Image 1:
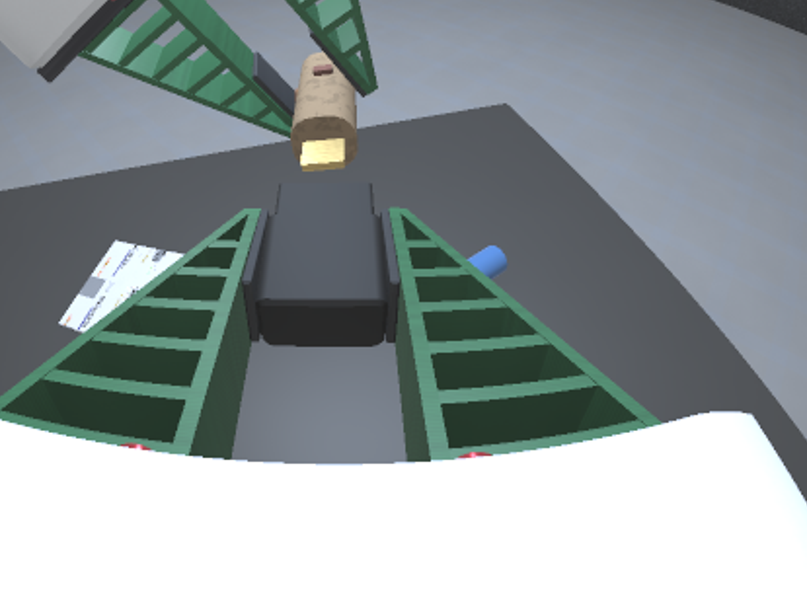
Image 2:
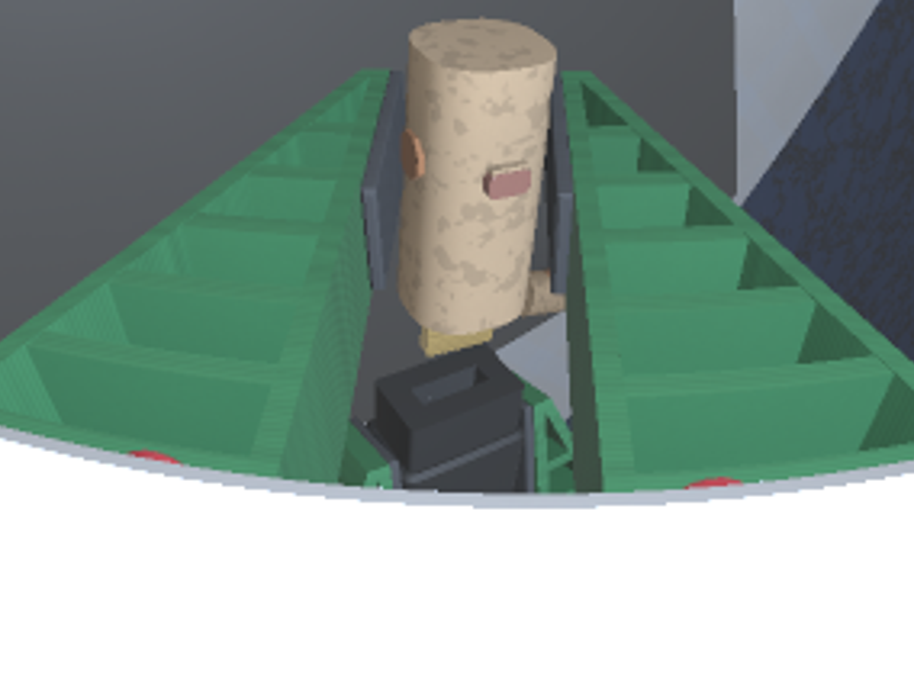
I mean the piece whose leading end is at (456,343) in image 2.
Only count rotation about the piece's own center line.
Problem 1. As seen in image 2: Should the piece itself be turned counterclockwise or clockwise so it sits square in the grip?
clockwise

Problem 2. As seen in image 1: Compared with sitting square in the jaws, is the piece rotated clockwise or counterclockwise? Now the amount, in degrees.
28.9° clockwise

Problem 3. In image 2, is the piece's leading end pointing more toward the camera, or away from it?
away

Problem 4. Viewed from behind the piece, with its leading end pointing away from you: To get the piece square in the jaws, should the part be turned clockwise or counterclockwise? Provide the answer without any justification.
clockwise
